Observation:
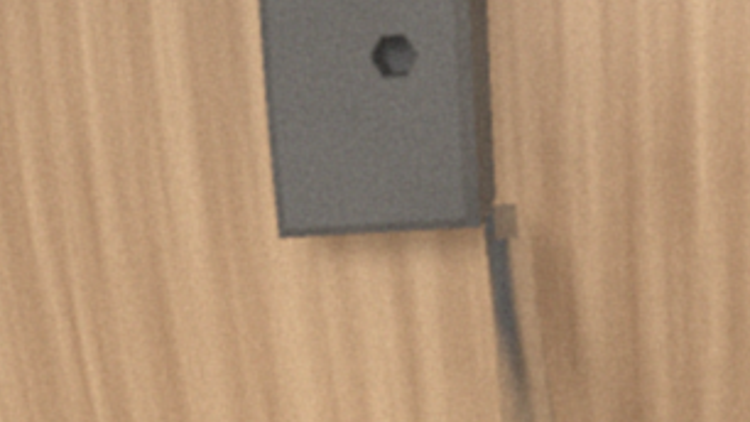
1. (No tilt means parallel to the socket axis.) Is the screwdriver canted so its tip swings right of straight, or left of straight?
Left
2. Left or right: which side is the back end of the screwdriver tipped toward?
Right
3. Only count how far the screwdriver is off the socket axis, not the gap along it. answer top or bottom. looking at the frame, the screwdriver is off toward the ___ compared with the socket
bottom
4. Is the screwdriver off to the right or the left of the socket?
It's off to the right.
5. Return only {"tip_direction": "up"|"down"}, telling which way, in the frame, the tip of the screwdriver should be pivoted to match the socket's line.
{"tip_direction": "down"}
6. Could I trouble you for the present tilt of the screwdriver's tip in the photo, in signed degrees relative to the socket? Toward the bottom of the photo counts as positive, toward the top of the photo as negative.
-16°
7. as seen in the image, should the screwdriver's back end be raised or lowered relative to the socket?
it should be raised.
